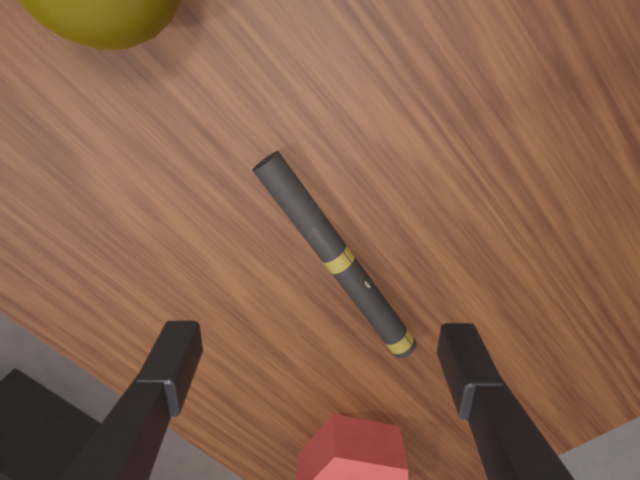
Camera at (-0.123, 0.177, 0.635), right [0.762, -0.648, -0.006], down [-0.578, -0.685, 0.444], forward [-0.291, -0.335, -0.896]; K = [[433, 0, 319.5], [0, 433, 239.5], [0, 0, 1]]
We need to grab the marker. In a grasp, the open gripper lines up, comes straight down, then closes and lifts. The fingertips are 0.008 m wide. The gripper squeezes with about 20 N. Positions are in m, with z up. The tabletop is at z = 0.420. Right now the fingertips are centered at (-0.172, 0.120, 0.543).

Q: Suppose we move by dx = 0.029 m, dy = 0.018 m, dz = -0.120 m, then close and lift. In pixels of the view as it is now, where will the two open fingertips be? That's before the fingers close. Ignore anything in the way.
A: (278, 121) and (409, 122)

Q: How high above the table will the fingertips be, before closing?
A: 0.003 m

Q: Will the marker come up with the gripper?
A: No.
